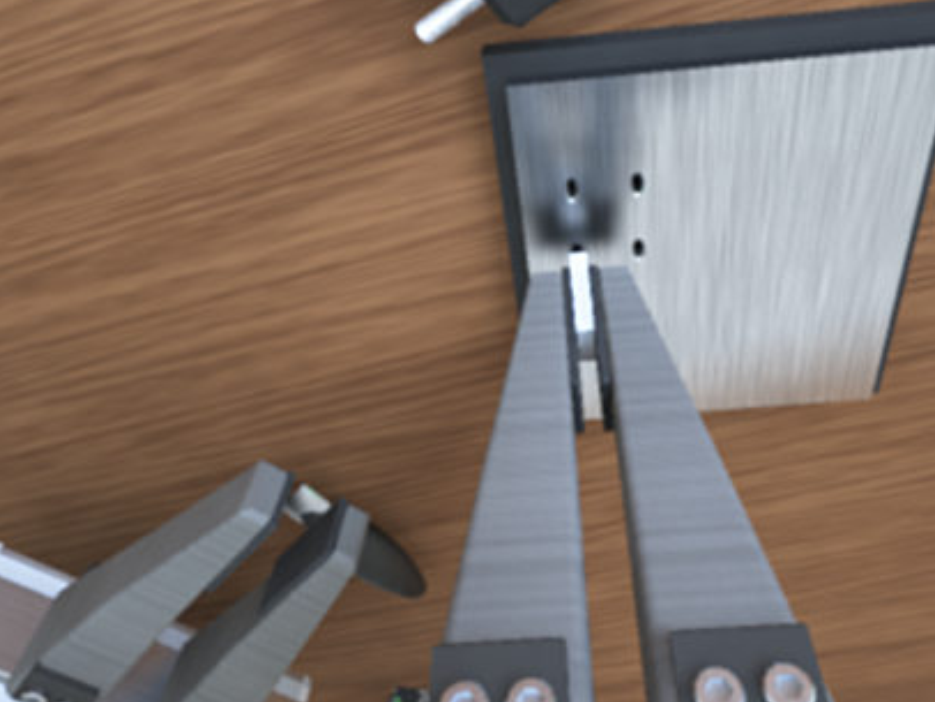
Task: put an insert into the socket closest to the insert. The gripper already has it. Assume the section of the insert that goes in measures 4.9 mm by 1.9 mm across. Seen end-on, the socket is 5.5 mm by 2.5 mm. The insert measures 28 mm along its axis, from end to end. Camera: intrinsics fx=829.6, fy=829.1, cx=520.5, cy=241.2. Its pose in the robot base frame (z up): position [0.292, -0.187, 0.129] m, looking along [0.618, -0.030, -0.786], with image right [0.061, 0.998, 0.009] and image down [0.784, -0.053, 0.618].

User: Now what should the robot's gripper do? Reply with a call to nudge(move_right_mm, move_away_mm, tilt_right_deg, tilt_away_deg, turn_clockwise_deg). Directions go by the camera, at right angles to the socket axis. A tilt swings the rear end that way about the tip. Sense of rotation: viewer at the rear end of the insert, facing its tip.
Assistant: nudge(-0.1, 0.0, 0, 0, 0)

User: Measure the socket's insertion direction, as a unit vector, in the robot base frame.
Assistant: [0.00, 0.00, -1.00]

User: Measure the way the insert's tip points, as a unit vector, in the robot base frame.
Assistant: [0.00, 0.00, -1.00]

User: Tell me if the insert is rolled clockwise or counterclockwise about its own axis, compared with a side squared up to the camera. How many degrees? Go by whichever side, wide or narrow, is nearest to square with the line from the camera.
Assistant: Unclear from this view: probably between 7° clockwise and 26° counterclockwise. A closer look or another angle would help.

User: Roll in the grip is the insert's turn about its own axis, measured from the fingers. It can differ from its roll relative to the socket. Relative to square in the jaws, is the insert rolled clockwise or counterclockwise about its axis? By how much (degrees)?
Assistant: Unclear from this view: somewhere between 26° clockwise and 7° counterclockwise. I'd look again from closer, or from another side.

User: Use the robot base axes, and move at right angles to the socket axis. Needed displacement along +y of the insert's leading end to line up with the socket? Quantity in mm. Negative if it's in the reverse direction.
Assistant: 0
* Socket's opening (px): x=576, y=254
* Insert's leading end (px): x=577, y=255
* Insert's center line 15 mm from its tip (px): x=582, y=300
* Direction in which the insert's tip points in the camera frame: [-0.01, -0.62, 0.79]

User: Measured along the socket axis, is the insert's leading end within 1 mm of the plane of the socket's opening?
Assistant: Yes
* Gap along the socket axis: 1 mm
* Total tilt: 0°
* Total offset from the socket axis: 0 mm
